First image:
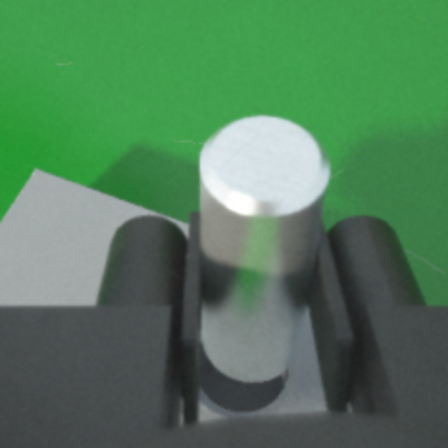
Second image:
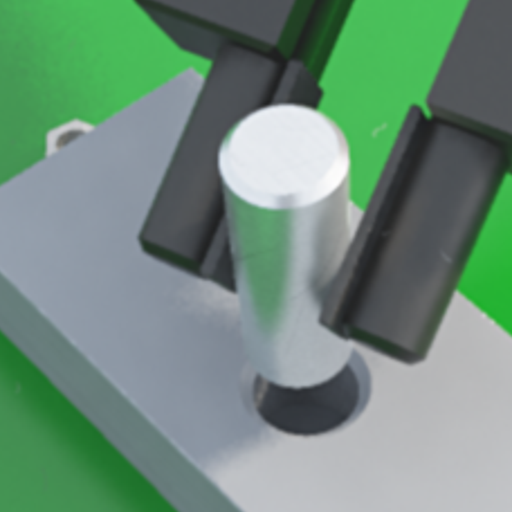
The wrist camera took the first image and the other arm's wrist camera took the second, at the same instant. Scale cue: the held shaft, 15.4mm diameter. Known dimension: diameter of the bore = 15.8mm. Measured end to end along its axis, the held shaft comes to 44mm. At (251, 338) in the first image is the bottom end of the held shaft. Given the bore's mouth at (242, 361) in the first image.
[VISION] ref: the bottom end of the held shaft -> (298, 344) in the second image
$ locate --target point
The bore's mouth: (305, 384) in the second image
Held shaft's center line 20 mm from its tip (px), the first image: (256, 269)
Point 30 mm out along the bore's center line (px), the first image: (254, 278)
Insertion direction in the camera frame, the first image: [-0.03, 0.62, 0.78]
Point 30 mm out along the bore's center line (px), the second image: (301, 251)
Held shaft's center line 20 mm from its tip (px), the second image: (292, 264)
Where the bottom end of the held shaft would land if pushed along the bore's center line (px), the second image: (300, 382)
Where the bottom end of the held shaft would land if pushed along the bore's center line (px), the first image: (247, 360)

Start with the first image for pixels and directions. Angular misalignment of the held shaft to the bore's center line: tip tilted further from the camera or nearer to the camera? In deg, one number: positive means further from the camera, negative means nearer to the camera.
-5
